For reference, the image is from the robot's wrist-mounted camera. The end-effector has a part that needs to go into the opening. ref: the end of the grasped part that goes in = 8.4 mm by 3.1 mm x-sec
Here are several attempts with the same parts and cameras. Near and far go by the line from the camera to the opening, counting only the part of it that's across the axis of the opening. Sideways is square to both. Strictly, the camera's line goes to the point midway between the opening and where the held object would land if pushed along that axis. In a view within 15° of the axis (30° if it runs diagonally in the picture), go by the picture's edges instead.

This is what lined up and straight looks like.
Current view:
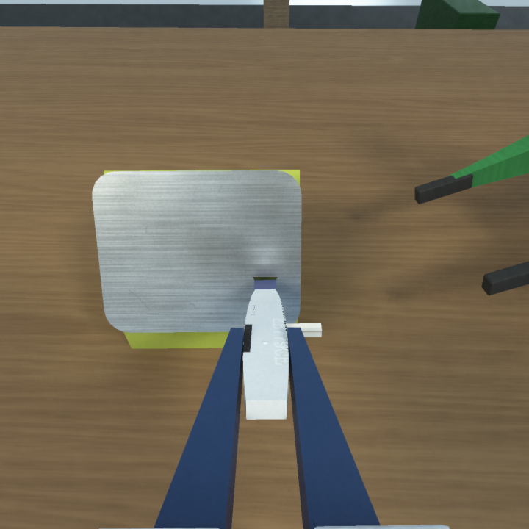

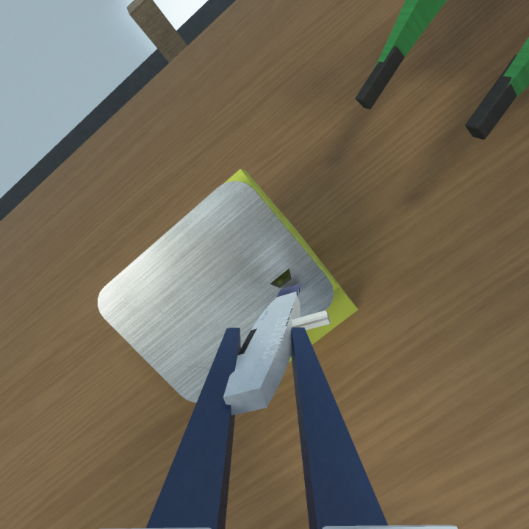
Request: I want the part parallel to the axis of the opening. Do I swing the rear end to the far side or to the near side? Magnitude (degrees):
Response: far side, 5 deg
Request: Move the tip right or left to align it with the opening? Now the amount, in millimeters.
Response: left, 2.9 mm
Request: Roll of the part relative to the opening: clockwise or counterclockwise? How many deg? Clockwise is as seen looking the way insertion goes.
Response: clockwise, 21 deg
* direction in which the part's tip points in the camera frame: [0.17, -0.17, 0.97]
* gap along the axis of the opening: 2.1 mm

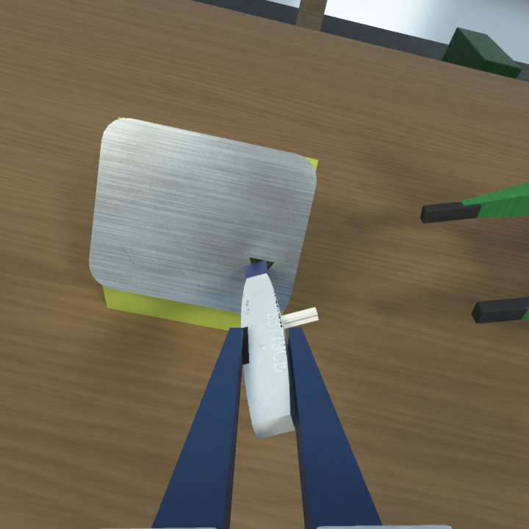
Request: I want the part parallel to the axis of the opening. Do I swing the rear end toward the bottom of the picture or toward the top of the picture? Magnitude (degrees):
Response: up, 8 deg
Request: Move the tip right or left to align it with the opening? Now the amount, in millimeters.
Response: right, 1.7 mm
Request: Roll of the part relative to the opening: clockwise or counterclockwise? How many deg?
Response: counterclockwise, 26 deg
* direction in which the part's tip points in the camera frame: [-0.07, -0.35, 0.93]
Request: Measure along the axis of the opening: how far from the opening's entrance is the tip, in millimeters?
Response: Hard to tell from nearly end-on: probably 0 to 5 mm. A side view would help.

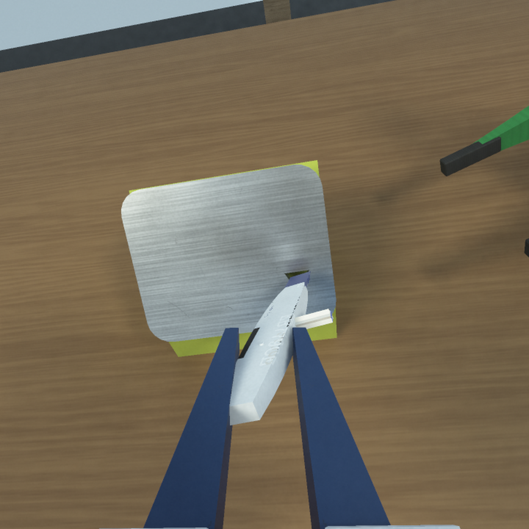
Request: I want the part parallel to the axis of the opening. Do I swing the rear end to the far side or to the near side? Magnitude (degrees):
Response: near side, 1 deg
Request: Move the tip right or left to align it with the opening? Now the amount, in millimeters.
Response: left, 1.7 mm
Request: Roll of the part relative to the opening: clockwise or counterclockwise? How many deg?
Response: counterclockwise, 12 deg
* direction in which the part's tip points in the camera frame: [0.23, -0.27, 0.94]
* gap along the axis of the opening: 4.9 mm

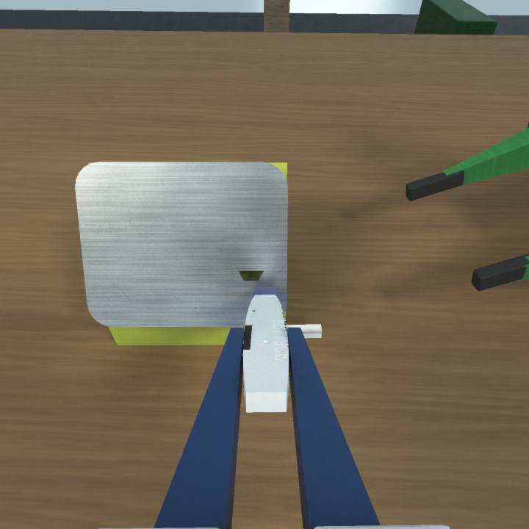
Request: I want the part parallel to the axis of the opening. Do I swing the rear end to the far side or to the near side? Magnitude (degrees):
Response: far side, 2 deg
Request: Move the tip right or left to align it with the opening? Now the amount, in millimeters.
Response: left, 5.9 mm
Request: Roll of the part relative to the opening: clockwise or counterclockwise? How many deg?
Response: 0 deg
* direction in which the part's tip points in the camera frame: [-0.01, -0.17, 0.99]
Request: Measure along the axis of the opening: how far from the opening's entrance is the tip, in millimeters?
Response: Hard to tell from nearly end-on: probably 0 to 5 mm. A side view would help.

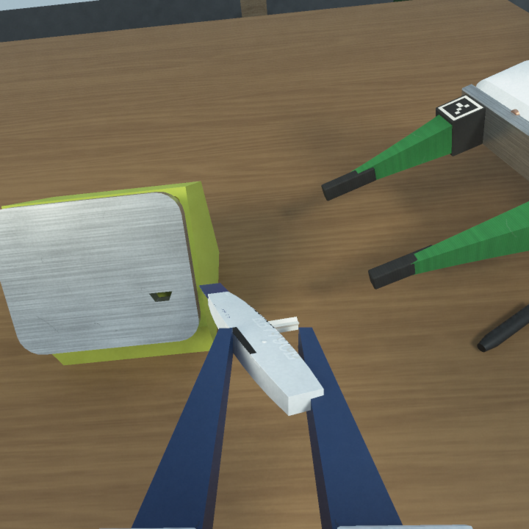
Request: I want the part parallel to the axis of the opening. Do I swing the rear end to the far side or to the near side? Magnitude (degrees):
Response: far side, 13 deg
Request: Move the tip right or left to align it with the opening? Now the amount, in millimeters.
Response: left, 14.7 mm
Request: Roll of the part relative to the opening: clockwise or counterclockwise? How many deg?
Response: clockwise, 6 deg
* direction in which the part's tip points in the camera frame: [-0.36, -0.19, 0.91]
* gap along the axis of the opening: 13.4 mm
